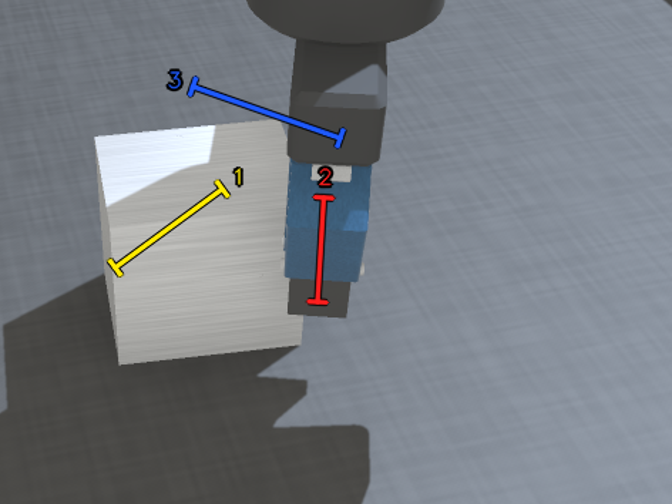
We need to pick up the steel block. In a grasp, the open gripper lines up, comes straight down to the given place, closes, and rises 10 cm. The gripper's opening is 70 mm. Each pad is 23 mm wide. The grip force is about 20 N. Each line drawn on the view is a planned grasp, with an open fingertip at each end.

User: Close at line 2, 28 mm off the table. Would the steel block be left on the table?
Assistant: Yes.
